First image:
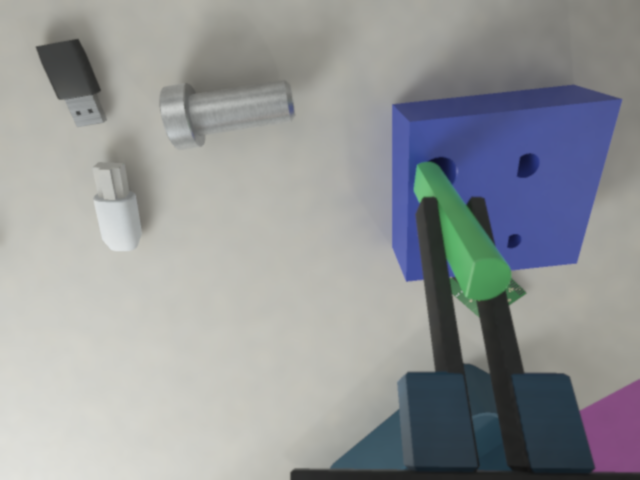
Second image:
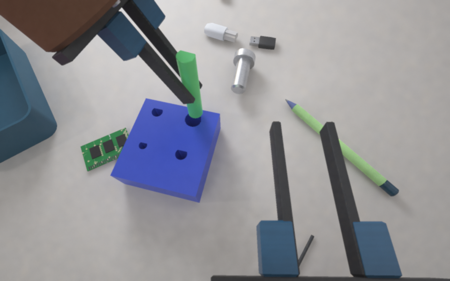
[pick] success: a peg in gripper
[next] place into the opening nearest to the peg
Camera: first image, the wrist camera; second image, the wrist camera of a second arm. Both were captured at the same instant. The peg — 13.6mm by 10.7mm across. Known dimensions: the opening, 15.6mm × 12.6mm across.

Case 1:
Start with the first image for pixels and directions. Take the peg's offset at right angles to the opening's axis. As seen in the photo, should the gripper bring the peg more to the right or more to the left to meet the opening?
It should bring it more to the right.
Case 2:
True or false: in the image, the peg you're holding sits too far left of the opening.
True
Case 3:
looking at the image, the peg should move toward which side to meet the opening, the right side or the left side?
the right side
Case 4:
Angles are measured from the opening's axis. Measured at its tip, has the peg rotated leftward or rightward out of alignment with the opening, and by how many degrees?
Rightward, 4°
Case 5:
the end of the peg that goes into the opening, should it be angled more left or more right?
left
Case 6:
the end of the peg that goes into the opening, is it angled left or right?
right
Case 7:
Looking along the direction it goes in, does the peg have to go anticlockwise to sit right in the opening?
Yes
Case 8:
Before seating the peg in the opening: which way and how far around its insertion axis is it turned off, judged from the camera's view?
clockwise 5°
